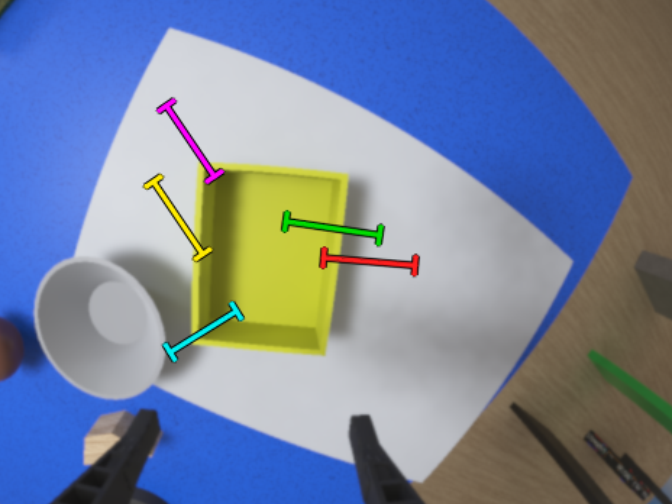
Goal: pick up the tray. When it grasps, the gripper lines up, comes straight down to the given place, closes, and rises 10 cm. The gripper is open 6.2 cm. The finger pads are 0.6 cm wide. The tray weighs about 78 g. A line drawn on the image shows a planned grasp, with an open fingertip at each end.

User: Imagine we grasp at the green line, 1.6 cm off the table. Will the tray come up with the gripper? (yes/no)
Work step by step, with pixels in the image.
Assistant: Open fingertips: [285, 221] and [379, 235]
Way in: clear.
The fingers overlap it by 2.4 cm from their tips.
Width at the pads: 0.3 cm
Once gripped, the pads press on it head-on.
Weight: about 78 g
Center of mass: [266, 255], 4.6 cm horizontally from the middle of where it's gripped
The pads can hold that.
Answer: yes
